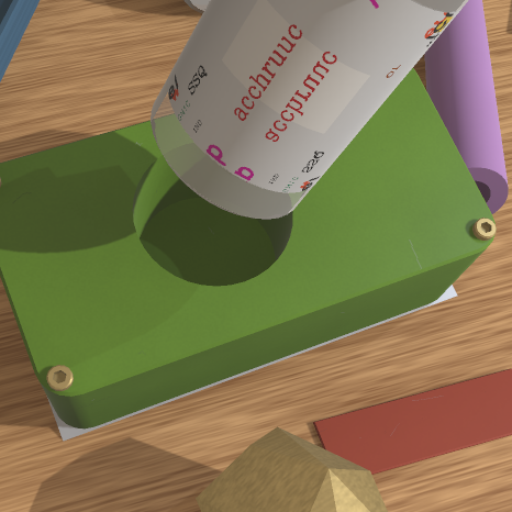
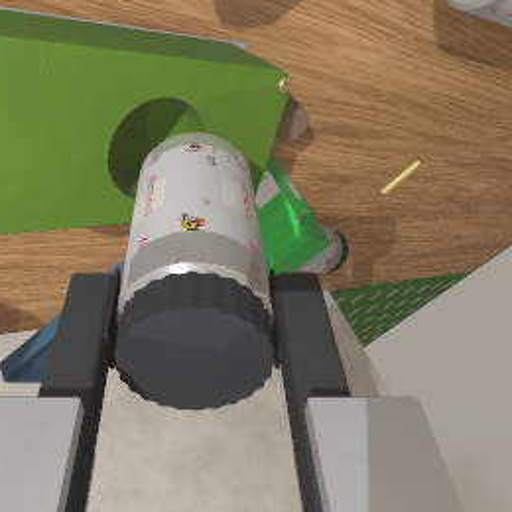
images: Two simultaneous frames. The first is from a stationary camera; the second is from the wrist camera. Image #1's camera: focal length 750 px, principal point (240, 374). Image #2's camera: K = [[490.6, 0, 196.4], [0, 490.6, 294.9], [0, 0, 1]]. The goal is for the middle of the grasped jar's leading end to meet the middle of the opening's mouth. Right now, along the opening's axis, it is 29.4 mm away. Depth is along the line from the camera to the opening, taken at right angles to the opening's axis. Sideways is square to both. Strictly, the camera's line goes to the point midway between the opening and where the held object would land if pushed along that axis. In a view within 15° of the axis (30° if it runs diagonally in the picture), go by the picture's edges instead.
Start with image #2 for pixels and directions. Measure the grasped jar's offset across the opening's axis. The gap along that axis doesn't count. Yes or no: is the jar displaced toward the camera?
Yes

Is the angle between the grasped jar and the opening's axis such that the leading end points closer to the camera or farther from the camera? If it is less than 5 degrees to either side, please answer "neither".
farther

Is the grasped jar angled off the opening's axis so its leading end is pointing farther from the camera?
yes

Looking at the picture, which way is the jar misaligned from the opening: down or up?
Up

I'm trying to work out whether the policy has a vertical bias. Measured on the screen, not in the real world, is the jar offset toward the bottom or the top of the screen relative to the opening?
Top

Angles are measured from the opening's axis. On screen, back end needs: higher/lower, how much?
Higher, 22°

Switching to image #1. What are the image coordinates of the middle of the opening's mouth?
(213, 211)

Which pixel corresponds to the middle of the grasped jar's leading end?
(225, 157)

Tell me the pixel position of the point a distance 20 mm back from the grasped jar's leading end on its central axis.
(269, 92)

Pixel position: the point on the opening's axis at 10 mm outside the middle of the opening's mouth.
(216, 193)

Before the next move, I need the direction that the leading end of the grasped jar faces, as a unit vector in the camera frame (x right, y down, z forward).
[-0.50, 0.50, 0.71]

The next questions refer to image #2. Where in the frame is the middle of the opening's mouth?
(159, 152)

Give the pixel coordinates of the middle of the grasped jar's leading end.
(195, 183)

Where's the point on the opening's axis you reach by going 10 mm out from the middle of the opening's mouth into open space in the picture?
(170, 163)

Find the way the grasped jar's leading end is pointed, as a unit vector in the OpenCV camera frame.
[0.00, -0.68, 0.73]

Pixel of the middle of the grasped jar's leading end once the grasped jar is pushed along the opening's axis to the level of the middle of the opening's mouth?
(159, 149)

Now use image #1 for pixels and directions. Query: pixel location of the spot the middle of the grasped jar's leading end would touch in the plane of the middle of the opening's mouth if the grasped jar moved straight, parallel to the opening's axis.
(216, 216)

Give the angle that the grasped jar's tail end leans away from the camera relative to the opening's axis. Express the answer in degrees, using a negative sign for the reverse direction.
21
